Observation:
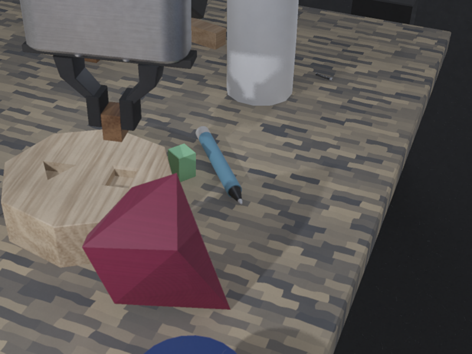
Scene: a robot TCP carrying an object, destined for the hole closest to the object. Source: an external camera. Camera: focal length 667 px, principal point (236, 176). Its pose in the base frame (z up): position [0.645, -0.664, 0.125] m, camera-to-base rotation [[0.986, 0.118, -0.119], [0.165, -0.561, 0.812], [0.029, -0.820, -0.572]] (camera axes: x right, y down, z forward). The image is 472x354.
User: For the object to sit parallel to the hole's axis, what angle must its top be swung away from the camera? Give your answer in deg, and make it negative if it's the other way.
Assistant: 0
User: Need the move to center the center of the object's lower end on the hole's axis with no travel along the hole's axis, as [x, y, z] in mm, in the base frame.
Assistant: [0.0, 0.9, 0.0]
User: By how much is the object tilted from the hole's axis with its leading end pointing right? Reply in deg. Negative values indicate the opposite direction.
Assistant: 0
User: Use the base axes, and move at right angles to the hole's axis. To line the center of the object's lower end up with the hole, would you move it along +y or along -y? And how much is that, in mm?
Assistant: +y, 0.9 mm
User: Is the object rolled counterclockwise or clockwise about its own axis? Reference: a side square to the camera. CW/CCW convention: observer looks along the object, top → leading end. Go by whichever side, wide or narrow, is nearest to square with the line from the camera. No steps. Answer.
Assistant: clockwise
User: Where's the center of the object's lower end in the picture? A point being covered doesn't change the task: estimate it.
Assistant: (116, 134)
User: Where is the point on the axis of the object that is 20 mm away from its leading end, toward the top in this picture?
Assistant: (114, 111)
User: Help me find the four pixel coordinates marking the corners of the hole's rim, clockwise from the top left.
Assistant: (114, 166), (136, 169), (127, 186), (104, 183)
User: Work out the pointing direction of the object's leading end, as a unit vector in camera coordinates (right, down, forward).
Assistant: [-0.03, 0.82, 0.57]
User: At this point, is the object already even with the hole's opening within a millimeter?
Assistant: no
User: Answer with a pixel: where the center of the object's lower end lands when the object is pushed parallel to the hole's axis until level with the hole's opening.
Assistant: (120, 177)
